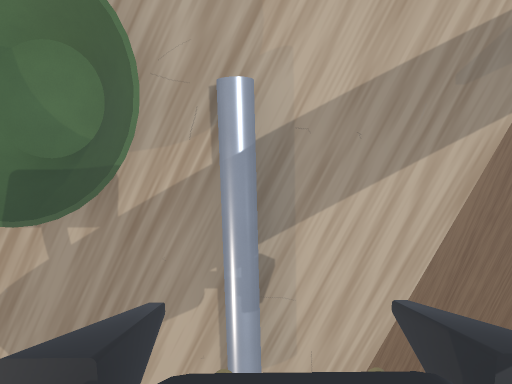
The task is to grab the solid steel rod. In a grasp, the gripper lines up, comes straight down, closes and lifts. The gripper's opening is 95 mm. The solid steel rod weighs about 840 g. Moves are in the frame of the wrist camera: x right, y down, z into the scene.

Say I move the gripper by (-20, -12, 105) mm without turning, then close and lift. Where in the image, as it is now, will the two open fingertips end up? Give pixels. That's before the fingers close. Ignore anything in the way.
(175, 241) and (307, 240)

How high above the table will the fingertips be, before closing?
8 mm

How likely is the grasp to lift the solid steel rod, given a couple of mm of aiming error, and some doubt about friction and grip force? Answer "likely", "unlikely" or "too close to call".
likely
